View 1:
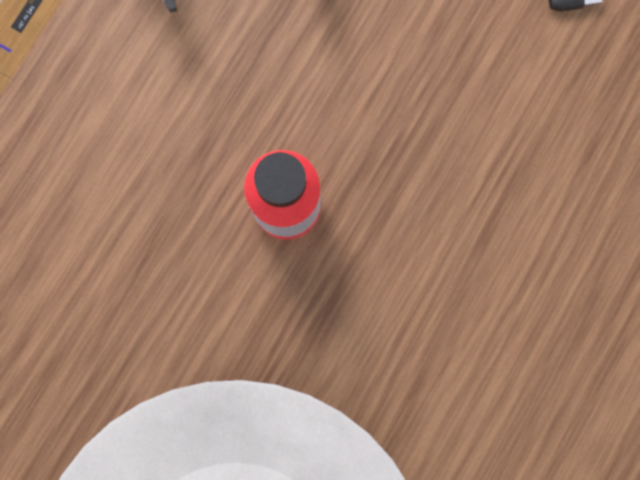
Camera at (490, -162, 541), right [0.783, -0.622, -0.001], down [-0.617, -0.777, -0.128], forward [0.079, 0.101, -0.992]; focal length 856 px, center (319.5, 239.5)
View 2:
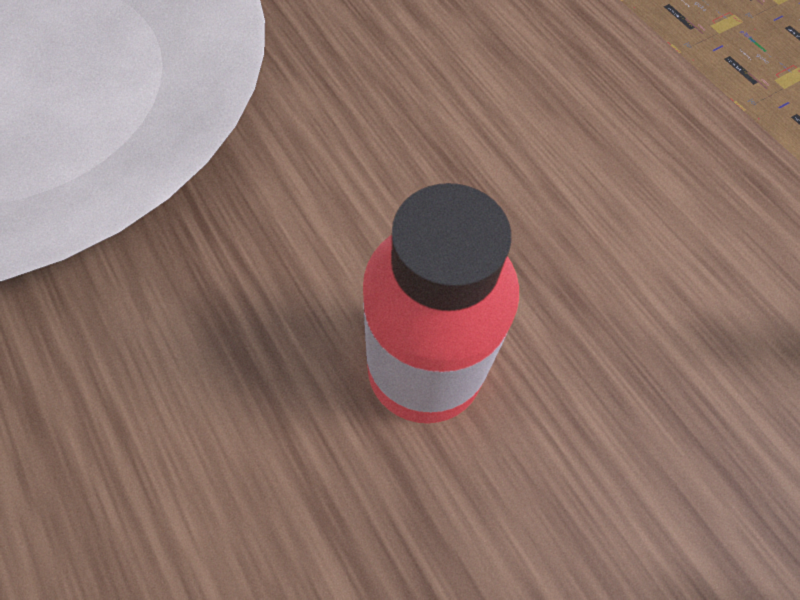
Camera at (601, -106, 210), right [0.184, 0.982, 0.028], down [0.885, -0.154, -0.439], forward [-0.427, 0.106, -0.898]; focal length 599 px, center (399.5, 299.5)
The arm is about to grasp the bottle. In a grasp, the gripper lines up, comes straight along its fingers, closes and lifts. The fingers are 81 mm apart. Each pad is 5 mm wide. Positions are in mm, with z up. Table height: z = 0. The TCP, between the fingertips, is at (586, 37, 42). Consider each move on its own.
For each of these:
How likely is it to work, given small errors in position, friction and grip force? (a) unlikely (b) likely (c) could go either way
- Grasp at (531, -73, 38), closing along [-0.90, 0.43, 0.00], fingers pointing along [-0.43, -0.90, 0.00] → b
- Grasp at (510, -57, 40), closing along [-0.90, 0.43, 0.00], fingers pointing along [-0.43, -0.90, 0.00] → a
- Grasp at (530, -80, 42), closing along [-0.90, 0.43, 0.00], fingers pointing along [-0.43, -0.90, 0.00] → b
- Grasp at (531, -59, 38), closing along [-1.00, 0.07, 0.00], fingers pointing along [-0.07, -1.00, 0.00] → a
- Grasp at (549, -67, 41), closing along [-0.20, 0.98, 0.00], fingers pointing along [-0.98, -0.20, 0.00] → a
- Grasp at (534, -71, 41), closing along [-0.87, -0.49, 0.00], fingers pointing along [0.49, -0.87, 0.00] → b
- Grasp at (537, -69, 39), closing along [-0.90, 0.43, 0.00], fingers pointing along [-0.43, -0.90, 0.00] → c
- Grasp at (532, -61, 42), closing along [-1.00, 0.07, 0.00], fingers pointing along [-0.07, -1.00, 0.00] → a
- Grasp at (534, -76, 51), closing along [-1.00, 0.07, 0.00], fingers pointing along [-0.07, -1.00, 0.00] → b
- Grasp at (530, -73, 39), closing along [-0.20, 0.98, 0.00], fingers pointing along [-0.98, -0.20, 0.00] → b
